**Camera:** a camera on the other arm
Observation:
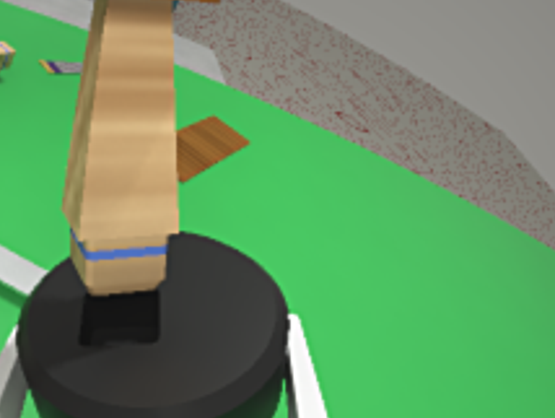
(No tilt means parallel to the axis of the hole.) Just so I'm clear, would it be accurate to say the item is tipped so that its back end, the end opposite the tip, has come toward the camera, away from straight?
No
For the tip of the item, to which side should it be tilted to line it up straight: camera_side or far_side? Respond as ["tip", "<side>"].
["tip", "far_side"]
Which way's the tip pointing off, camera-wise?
Toward the camera.
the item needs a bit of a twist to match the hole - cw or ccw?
cw
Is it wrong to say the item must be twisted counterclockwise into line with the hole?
Yes
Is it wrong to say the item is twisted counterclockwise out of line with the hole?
No
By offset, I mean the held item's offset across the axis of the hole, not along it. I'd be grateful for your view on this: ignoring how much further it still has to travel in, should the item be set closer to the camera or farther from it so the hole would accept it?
closer
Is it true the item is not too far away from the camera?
No
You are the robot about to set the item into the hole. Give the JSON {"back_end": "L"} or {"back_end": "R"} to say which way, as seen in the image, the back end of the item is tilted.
{"back_end": "R"}
